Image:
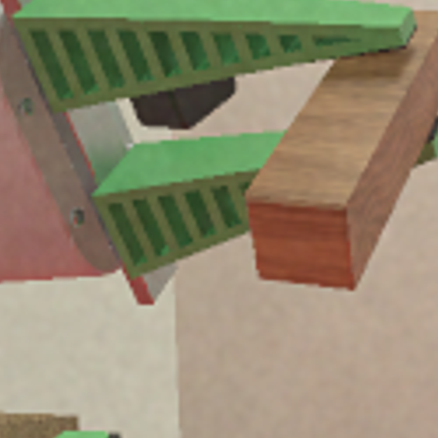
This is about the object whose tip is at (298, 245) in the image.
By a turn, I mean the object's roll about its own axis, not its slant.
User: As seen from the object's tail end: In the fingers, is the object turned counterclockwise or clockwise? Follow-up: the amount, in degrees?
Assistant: counterclockwise, 12°
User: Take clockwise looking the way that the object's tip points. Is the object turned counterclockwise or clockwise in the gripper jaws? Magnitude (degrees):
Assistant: counterclockwise, 12°
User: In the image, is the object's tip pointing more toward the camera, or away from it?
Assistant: toward
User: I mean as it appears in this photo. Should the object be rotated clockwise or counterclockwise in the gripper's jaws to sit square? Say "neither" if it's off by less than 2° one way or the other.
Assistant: counterclockwise
